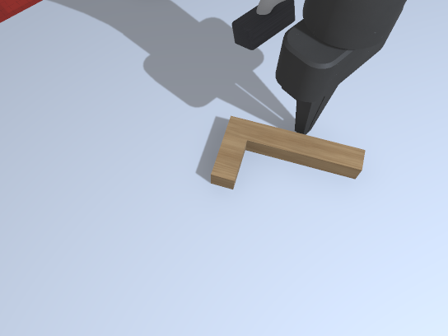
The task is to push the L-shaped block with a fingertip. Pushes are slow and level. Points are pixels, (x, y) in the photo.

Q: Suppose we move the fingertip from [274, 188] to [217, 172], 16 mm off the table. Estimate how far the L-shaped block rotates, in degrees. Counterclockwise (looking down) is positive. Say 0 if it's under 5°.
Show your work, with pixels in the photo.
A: In the photo, it goes mostly left.
The center of mass is at [276, 150].
The push's line passes below the center of mass.
Pushing left, below the center of mass, turns it clockwise.
Answer: -15
